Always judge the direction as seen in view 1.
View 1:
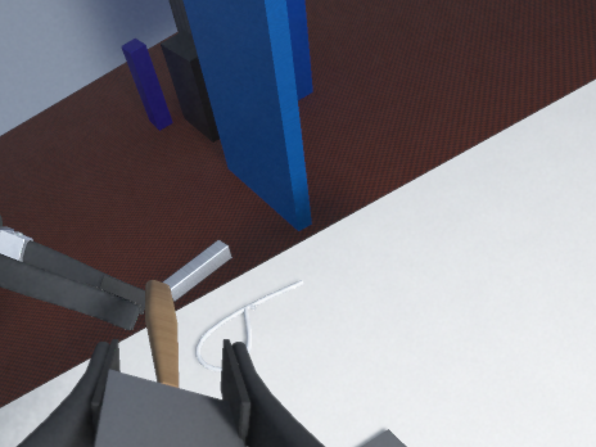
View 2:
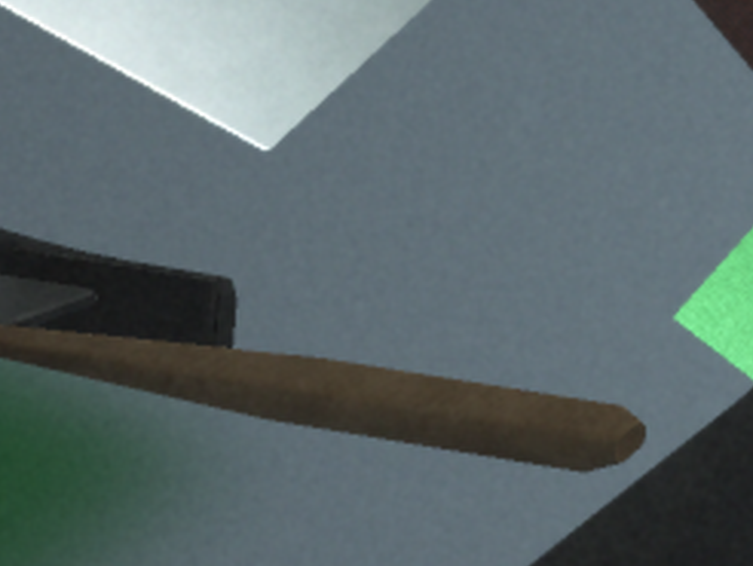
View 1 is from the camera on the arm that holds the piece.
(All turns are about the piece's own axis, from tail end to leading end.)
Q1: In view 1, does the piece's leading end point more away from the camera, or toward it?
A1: Away

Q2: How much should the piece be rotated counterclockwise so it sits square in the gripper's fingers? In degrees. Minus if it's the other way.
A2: 18
